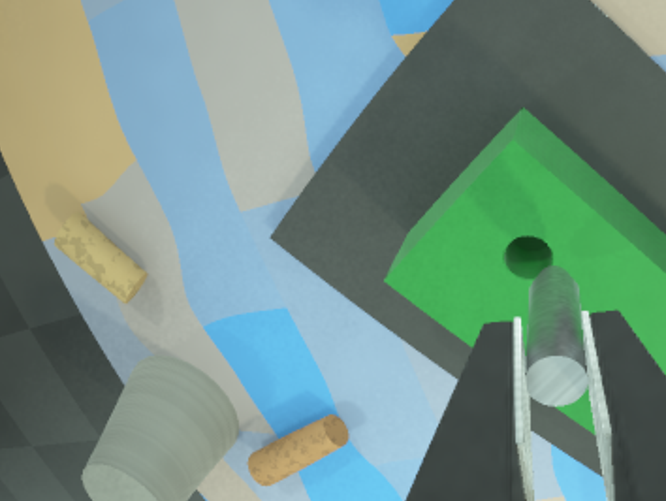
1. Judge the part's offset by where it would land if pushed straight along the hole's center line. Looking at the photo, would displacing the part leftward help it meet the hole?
Yes
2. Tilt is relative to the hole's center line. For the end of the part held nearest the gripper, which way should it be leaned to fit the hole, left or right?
left
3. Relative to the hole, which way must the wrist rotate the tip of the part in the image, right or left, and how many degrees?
Right, 3 degrees
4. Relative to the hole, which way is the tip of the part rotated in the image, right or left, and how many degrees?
Left, 3 degrees
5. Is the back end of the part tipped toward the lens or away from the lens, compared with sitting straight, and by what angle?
Toward the lens, 3°
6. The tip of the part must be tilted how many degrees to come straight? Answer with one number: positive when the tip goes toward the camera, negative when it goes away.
+3°
